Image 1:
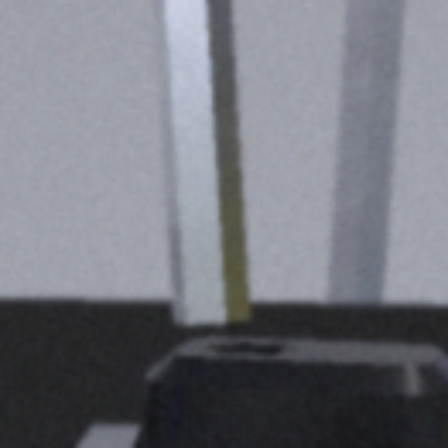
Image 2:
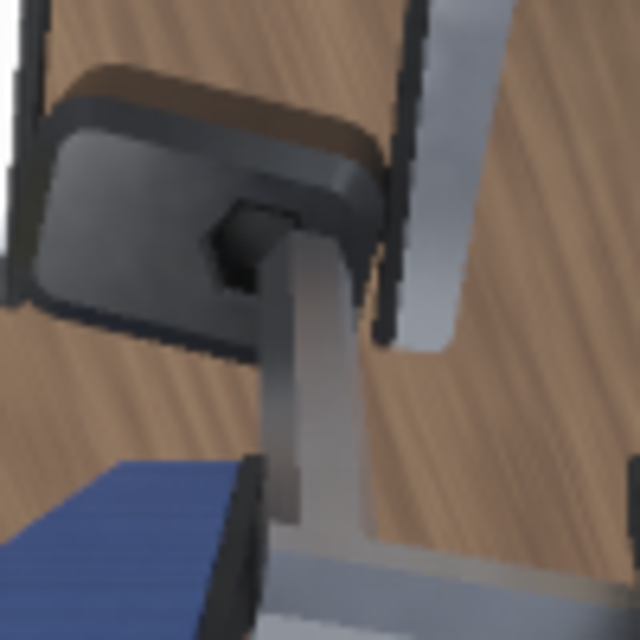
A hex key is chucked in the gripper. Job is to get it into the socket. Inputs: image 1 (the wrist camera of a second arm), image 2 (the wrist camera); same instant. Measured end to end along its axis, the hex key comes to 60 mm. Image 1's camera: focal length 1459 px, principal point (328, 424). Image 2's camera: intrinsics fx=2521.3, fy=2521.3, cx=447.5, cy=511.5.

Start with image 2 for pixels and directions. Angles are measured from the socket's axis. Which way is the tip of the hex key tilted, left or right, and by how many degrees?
Left, 4 degrees
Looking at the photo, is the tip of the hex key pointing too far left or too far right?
It's pointing too far left.
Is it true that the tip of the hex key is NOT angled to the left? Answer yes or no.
no
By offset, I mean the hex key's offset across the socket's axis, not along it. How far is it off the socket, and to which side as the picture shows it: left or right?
3.6 mm to the right
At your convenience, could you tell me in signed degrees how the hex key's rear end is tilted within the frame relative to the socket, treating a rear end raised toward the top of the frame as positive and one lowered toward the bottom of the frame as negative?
-4°
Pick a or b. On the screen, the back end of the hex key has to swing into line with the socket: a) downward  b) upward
b
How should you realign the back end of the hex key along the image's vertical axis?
Tilt it up
